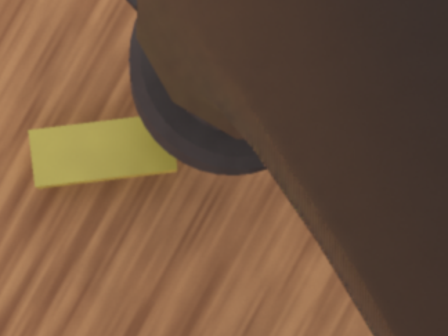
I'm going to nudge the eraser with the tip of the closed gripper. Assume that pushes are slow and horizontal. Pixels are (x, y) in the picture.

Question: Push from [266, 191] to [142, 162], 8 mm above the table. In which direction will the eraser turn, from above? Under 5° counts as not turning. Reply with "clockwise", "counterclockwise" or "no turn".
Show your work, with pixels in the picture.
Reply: In the picture, it goes mostly left.
The center of mass is at [103, 151].
The push's line passes through the center of mass.
Pushing left, through the center of mass, slides it with almost no turn.
Answer: no turn
